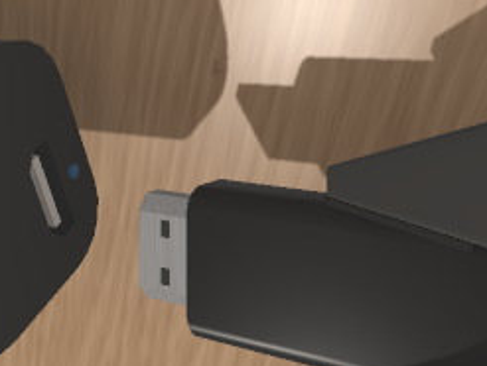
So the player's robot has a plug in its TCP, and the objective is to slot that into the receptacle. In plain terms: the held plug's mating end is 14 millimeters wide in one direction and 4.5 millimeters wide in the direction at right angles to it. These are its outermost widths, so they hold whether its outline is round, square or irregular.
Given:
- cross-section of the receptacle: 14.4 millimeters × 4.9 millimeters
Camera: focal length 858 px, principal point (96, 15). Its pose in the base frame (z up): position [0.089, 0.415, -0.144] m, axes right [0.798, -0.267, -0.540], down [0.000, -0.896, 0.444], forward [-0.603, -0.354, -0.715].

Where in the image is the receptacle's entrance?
(51, 192)

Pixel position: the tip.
(147, 243)

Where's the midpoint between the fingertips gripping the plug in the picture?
(360, 281)

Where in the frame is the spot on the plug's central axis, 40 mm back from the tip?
(460, 304)

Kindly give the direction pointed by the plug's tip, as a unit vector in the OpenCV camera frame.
[-0.80, 0.00, 0.60]

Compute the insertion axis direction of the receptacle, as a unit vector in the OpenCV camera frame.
[-0.80, 0.00, 0.60]

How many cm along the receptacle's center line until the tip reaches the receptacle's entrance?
1.2 cm

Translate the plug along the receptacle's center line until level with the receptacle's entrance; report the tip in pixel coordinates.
(75, 230)

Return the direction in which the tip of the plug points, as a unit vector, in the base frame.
[-1.00, 0.00, 0.00]

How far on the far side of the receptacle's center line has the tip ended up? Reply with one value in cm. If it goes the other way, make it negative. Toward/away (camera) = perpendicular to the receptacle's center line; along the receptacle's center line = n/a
0.7

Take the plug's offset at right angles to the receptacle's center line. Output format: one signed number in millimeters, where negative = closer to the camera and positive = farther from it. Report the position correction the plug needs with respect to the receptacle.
-7

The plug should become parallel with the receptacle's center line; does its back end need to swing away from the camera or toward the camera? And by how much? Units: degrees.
0 deg

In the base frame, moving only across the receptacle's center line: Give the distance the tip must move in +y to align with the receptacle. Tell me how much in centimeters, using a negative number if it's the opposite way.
0.8

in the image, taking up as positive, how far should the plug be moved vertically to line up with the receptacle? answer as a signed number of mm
+4 mm

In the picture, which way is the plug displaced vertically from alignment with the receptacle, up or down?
Down

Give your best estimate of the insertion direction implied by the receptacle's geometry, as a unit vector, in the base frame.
[-1.00, 0.00, 0.00]

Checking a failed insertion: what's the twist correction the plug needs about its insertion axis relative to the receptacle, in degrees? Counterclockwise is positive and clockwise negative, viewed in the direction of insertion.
26°

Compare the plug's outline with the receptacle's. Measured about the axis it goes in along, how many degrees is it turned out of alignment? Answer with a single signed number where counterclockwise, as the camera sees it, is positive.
-26 degrees
